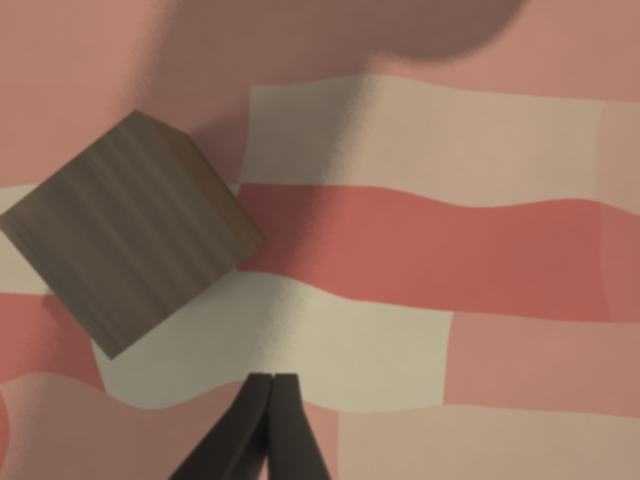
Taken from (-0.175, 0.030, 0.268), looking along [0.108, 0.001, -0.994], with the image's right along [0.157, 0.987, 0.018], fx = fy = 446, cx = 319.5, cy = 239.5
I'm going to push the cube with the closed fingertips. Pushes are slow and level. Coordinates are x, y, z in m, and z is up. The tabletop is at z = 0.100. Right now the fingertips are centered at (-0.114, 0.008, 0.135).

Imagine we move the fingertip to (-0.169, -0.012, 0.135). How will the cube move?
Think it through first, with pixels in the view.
The push goes from (273, 398) to (175, 234).
In the view, it goes mostly up.
The center of mass is at (154, 231). Projected to the push's height, it's at (141, 234).
The push's line passes right of the center of mass.
Pushing up, right of the center of mass, turns it counterclockwise.
Answer: It slides, and turns counterclockwise by about 20° (seen from above).
